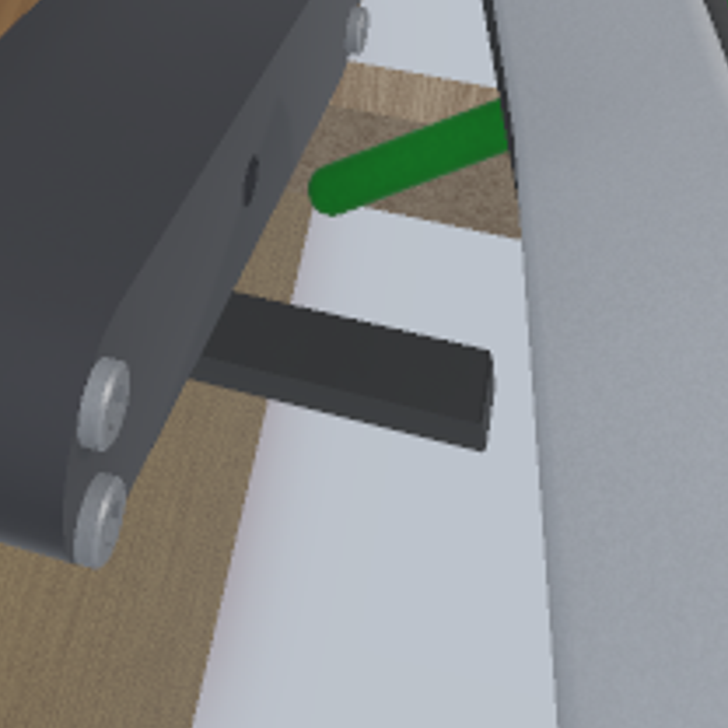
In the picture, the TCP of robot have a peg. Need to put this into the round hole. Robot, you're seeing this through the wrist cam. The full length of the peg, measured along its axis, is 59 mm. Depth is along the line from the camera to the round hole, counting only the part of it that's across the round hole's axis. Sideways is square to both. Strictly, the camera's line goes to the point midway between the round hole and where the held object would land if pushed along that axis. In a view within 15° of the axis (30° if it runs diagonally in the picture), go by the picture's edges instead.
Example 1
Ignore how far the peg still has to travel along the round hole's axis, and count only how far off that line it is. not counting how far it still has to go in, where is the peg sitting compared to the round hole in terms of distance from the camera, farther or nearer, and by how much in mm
farther, 4 mm
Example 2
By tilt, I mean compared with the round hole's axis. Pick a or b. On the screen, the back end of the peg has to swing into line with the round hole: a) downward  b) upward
a
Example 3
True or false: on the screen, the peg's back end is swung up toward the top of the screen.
True
